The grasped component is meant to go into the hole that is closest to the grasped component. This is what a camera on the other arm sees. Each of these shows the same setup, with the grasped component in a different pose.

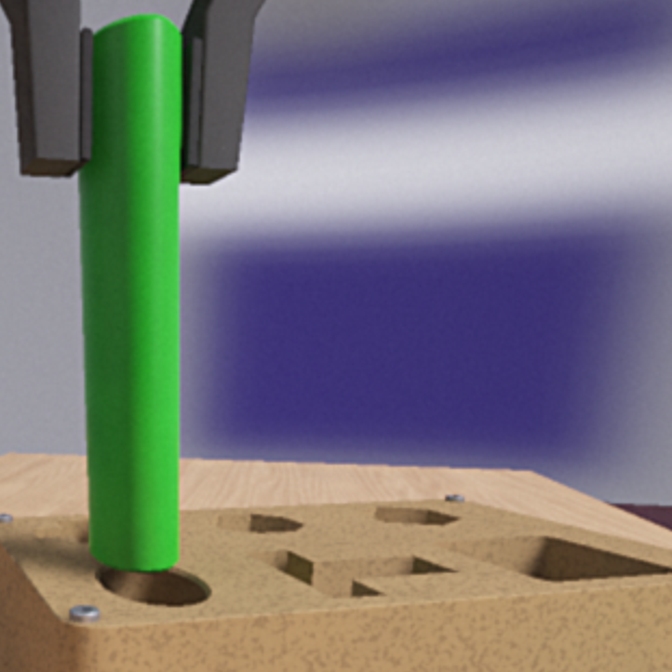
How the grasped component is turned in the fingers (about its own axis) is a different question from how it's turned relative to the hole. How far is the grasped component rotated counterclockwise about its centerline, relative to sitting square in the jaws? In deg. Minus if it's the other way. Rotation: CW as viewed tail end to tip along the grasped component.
0
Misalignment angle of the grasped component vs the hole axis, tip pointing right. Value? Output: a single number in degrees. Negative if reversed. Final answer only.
3
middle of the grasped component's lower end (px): (133, 556)
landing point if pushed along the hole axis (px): (132, 568)

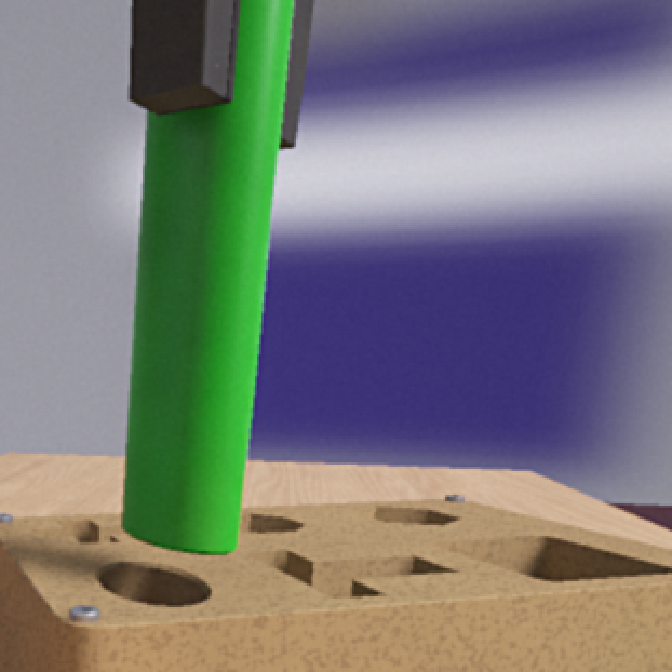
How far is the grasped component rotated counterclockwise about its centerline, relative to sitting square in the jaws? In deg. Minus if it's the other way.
-22
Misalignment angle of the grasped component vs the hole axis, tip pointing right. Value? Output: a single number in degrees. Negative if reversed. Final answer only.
-2
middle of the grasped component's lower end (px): (176, 539)
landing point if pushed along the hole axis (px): (174, 580)

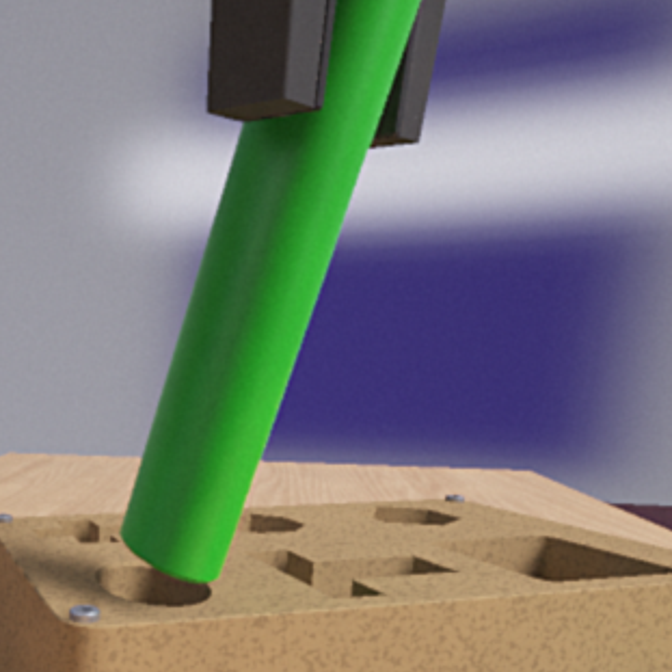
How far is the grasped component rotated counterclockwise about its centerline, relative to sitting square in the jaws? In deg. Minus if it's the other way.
-31
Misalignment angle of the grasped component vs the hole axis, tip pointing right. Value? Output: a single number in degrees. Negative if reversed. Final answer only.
-15
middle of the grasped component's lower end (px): (166, 556)
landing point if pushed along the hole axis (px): (164, 594)

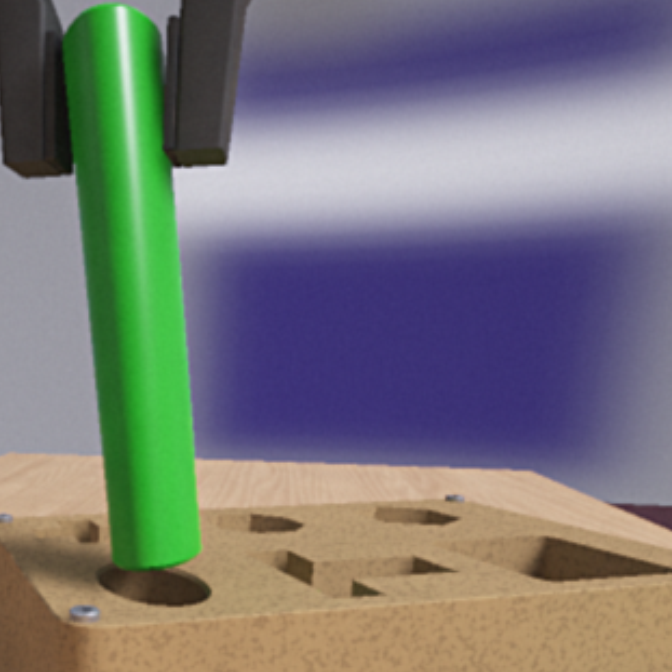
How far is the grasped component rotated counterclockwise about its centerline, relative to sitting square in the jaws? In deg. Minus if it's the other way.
0
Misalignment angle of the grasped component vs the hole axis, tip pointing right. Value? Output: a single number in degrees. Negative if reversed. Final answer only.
7
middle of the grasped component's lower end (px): (157, 558)
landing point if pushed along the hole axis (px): (156, 579)

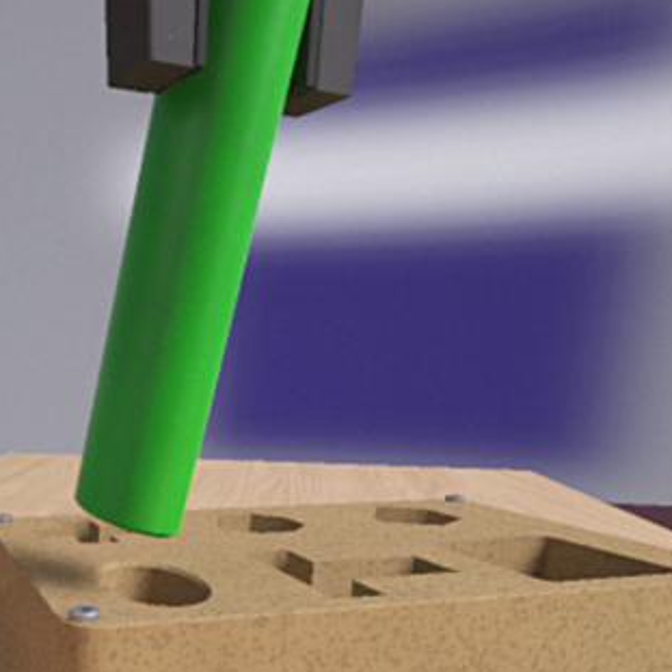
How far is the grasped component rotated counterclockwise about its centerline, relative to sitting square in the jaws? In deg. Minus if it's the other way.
0
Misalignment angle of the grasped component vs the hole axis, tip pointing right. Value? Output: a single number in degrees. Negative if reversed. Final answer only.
-11
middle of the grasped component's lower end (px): (123, 517)
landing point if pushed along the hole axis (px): (121, 584)

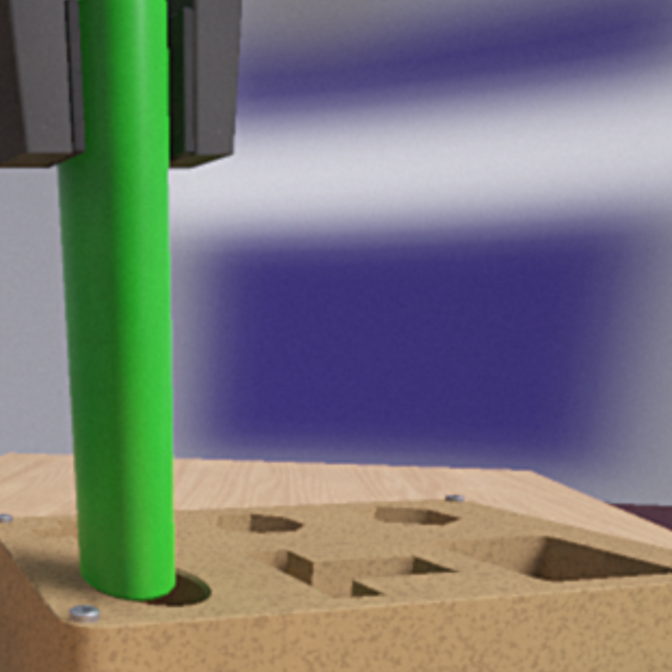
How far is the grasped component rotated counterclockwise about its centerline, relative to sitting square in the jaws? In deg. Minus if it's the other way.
-13
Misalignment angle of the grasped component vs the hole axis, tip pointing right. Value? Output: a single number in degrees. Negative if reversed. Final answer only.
3
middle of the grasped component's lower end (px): (126, 578)
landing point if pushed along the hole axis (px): (126, 583)

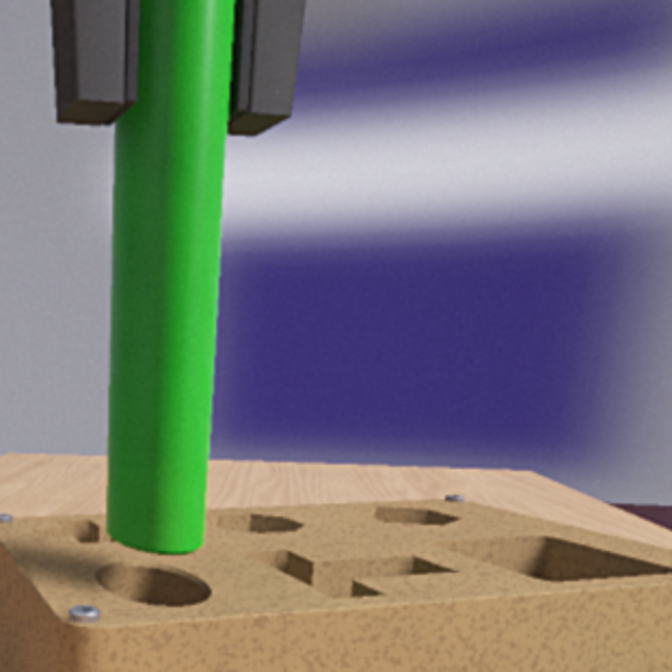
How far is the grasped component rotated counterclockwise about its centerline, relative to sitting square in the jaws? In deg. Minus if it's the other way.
0
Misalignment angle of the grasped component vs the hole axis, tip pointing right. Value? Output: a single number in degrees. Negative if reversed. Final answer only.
0
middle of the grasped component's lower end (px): (152, 539)
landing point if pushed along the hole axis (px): (151, 581)

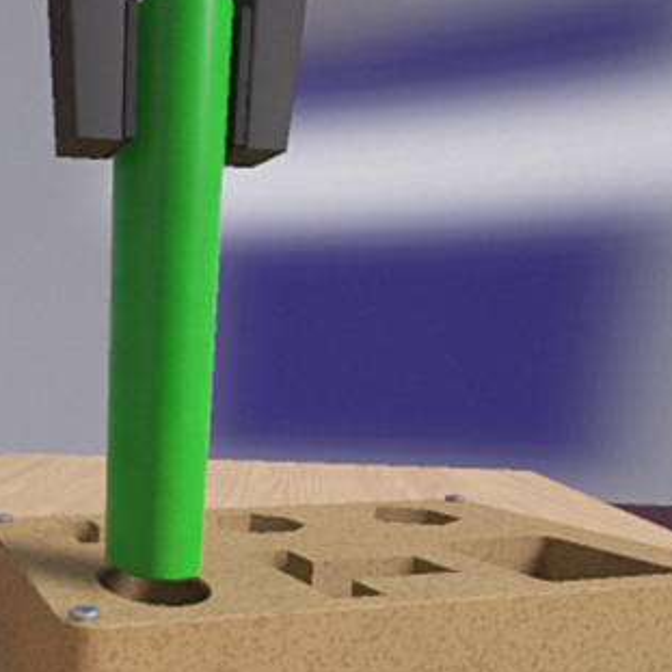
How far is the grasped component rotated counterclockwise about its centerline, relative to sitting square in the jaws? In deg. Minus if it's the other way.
0
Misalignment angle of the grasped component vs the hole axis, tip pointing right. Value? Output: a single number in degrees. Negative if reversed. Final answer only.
0
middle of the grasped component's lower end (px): (150, 564)
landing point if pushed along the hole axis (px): (150, 581)
